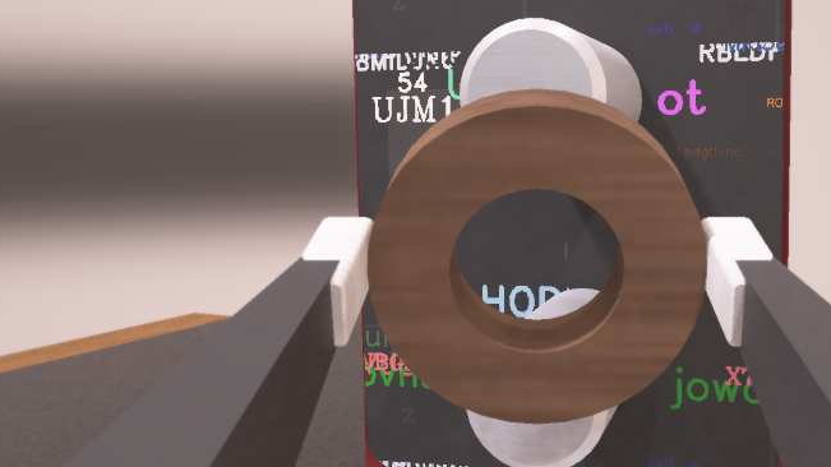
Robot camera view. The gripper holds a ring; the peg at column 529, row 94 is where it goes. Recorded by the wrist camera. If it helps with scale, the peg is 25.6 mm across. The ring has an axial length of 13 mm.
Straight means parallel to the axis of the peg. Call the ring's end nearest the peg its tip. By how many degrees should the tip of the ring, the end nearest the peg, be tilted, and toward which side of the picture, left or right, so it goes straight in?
13° to the right
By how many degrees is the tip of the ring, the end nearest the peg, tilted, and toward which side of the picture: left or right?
13° to the left
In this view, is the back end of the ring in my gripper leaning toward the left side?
No
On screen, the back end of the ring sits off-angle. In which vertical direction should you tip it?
Up
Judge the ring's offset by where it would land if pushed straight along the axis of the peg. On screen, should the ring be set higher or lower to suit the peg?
higher
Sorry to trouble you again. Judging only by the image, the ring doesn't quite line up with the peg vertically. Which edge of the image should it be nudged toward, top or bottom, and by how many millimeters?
Top, 24.2 mm
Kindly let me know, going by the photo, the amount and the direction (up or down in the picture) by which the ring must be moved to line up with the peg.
Up, 24.2 mm
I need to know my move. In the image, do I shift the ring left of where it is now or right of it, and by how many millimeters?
Left of it, 3.5 mm
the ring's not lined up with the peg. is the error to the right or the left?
to the right
